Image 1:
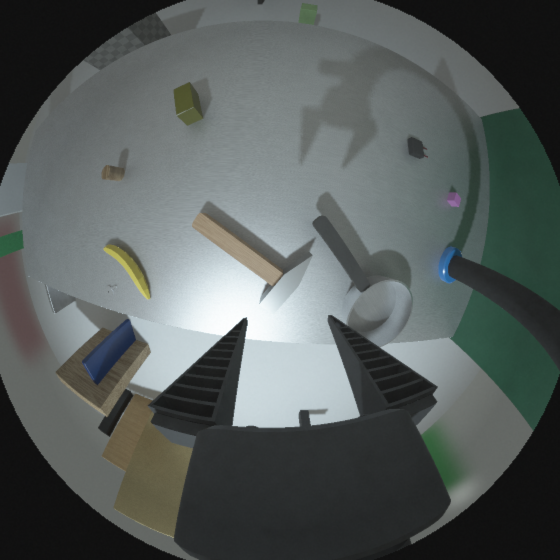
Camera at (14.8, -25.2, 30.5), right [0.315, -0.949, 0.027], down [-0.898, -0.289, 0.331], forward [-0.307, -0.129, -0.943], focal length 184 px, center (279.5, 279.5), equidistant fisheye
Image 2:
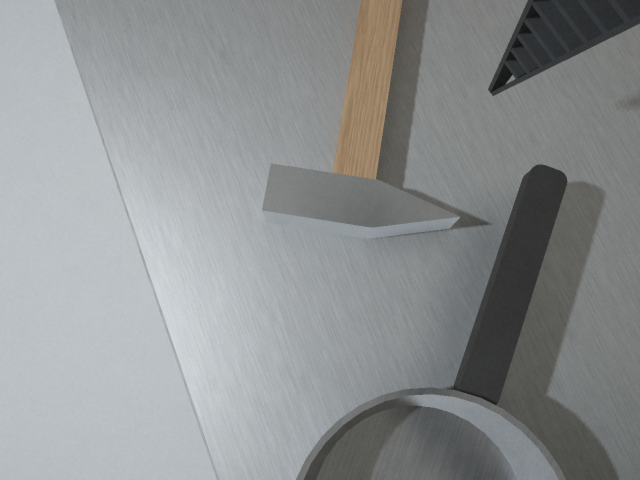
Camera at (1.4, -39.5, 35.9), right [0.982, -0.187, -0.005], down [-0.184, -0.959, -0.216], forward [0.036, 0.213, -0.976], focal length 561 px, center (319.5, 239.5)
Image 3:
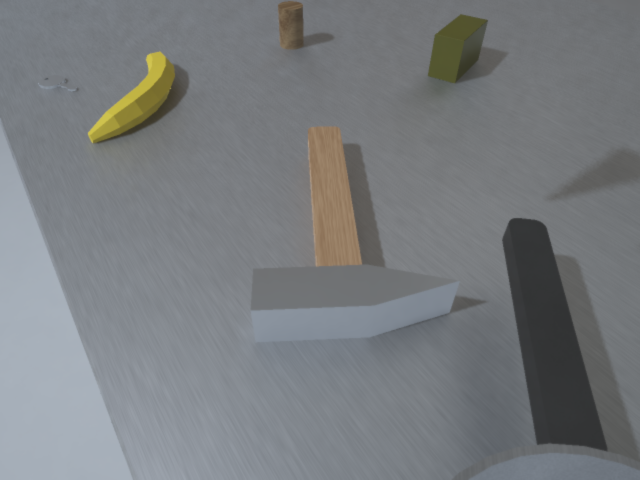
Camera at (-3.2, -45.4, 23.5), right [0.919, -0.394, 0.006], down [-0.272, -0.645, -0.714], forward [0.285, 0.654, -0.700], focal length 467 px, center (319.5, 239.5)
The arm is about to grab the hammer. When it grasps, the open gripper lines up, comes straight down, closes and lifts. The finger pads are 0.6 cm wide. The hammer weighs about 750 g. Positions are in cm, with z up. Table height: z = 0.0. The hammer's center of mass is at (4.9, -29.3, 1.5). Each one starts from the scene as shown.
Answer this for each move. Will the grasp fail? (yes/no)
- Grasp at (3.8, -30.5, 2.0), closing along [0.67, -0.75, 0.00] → yes
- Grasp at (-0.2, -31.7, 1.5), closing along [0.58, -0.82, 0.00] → yes
